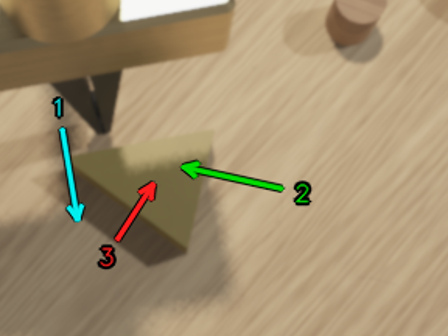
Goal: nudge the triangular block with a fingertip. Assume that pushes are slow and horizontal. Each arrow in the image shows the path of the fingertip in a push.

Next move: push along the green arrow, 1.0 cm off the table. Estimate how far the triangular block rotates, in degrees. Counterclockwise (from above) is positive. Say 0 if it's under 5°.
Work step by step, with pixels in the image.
The push goes from (281, 188) to (184, 167).
In the image, it goes mostly left.
The center of mass is at (155, 182).
The push's line passes above the center of mass.
Pushing left, above the center of mass, turns it counterclockwise.
Answer: 21
